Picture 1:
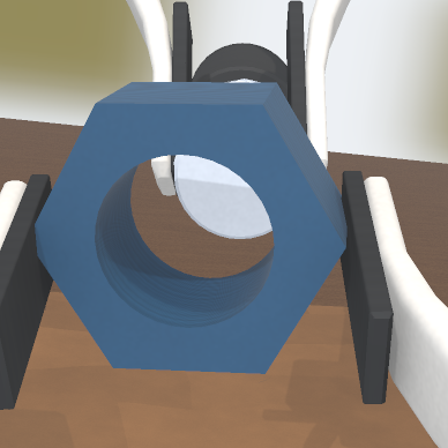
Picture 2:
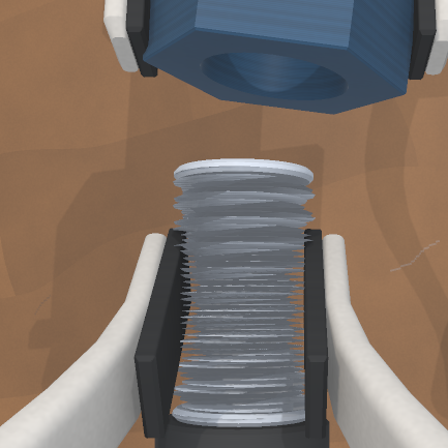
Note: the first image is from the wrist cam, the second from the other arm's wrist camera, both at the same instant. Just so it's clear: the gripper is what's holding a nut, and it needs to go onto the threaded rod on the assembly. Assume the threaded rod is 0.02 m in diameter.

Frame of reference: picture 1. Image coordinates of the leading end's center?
(207, 204)
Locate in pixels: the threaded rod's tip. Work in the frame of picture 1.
(239, 177)
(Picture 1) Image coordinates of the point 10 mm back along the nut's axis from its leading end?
(194, 226)
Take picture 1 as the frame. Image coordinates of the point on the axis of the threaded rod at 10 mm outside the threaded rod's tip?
(239, 194)
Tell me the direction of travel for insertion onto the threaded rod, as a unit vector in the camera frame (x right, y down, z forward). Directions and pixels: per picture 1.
[-0.02, -0.31, 0.95]
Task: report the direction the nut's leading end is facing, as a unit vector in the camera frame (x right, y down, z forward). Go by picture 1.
[0.10, -0.31, 0.94]
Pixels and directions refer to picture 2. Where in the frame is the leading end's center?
(274, 78)
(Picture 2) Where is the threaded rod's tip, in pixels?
(244, 170)
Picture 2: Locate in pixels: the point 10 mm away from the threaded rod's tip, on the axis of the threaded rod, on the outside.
(244, 98)
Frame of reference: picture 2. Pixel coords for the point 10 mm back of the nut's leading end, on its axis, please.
(283, 7)
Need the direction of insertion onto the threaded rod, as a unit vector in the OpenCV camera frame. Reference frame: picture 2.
[0.00, 1.00, -0.02]
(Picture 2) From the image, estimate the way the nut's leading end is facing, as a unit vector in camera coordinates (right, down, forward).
[-0.12, 0.99, -0.02]
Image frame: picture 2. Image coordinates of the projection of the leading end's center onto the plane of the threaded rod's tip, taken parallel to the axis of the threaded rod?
(274, 171)
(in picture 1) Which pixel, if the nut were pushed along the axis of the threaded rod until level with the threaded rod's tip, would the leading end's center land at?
(211, 180)
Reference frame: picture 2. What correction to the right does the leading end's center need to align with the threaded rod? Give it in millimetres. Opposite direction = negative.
-4
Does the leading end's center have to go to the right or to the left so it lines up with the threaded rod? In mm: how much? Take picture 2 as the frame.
4 mm left
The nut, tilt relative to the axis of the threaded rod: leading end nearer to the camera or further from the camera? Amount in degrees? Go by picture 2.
0°
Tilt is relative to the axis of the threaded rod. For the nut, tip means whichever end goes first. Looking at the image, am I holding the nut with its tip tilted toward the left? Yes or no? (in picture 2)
Yes
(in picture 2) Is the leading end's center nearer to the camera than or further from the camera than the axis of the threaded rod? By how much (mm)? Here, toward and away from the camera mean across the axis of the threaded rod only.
0 mm
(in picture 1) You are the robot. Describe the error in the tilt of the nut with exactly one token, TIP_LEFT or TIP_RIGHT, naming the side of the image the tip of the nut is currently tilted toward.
TIP_RIGHT
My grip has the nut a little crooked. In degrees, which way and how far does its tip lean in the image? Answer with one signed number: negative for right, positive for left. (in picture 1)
-7°
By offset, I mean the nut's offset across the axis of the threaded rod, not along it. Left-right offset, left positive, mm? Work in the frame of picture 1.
4 mm
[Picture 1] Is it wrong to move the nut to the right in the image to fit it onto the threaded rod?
No
